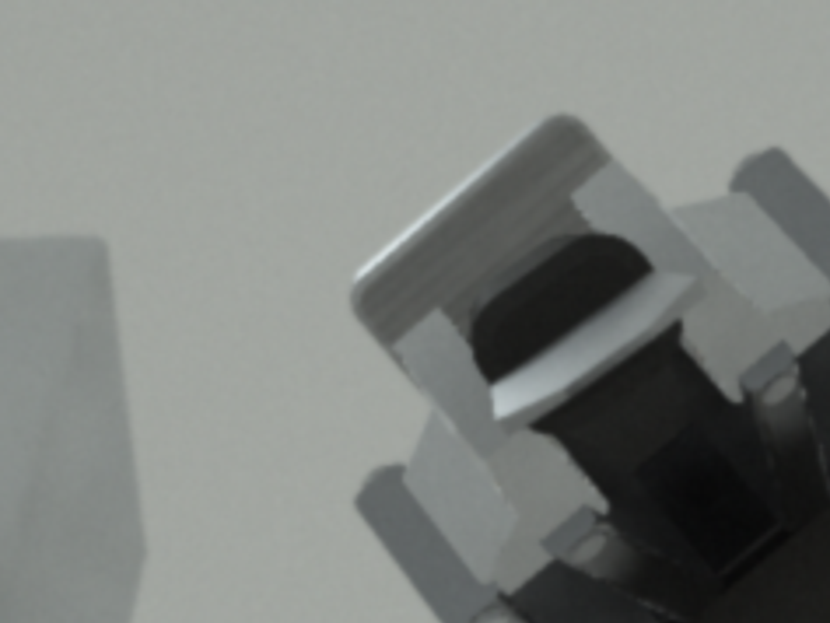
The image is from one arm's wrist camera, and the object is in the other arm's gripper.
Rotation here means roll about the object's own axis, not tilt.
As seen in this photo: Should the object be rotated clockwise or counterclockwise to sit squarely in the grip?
Counterclockwise
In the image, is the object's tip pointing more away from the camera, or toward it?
Toward
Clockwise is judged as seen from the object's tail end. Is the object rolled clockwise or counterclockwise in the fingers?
Counterclockwise
